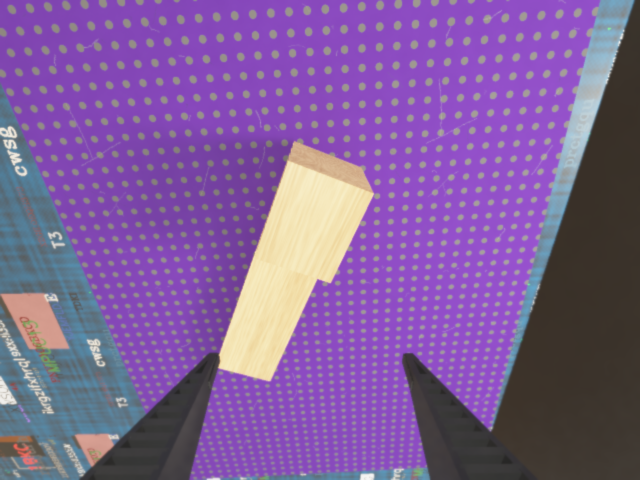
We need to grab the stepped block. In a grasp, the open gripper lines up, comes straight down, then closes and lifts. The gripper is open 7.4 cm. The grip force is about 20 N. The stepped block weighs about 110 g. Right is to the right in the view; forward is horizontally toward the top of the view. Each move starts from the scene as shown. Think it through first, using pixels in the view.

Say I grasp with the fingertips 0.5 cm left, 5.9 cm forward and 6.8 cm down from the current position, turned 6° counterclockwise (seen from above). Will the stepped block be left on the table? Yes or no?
Open fingertips: (228, 177) and (373, 163)
Their height above the table: 2.7 cm
Way in: clear.
The fingers overlap it by 2.0 cm from their tips.
They meet a corner or a slope.
That's too steep for friction to hold.
Answer: Yes

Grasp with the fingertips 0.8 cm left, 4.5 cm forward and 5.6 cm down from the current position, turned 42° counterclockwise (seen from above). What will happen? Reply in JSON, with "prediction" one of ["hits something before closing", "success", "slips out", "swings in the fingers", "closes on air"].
Open fingertips: (241, 246) and (353, 154)
Their height above the table: 4.0 cm
Way in: clear.
The fingers overlap it by 0.8 cm from their tips.
They meet a corner or a slope.
That's too steep for friction to hold.
Answer: {"prediction": "slips out"}

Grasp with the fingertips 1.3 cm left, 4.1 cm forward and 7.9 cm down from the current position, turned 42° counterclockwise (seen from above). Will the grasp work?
Open fingertips: (243, 235) and (340, 152)
Their height above the table: 1.6 cm
Way in: clear.
The fingers overlap it by 3.1 cm from their tips.
Width at the pads: 5.9 cm
Once gripped, the pads press on it about 15° from head-on.
Weight: about 110 g
Center of mass: (290, 257), 4.0 cm horizontally from the middle of where it's gripped
The pads can hold that.
Answer: Yes.
